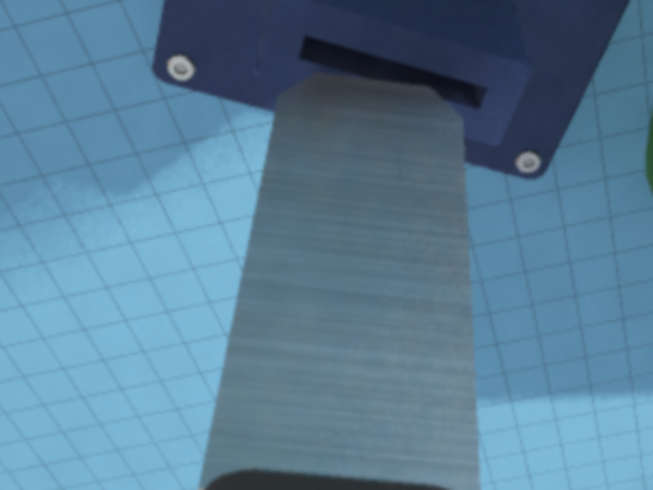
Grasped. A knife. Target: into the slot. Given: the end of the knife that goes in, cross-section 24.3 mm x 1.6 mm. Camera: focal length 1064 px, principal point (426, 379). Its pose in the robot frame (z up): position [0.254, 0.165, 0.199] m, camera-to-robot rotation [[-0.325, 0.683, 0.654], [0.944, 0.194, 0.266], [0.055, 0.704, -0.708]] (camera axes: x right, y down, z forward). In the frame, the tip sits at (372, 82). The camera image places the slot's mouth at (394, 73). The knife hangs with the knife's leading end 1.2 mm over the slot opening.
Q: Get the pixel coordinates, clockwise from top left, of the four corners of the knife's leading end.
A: (316, 72), (429, 86), (428, 92), (315, 78)
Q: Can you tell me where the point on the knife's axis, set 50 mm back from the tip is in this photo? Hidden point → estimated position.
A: (355, 318)
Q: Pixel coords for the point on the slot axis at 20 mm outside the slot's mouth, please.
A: (400, 154)
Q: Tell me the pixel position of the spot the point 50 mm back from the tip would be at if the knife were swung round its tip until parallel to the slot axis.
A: (381, 326)
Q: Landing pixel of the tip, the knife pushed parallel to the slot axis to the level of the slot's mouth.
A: (372, 77)
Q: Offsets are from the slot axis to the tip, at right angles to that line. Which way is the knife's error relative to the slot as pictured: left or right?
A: Left
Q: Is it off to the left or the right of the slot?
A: left
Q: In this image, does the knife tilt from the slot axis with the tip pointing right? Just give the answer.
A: Yes
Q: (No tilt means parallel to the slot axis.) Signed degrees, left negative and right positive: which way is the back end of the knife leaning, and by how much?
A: -3°
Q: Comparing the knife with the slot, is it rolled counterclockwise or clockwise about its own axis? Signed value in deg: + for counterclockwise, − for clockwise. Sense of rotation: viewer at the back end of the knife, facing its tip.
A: 11
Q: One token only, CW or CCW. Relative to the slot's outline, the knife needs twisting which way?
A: CW
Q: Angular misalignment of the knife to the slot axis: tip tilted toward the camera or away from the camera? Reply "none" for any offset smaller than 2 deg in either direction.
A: none
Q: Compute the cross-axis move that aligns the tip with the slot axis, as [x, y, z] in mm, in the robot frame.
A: [-1.5, 2.7, 0.0]
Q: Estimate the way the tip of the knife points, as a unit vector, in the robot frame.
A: [0.00, 0.06, -1.00]
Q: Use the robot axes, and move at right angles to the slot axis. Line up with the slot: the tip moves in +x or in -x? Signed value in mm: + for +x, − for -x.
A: -1.5
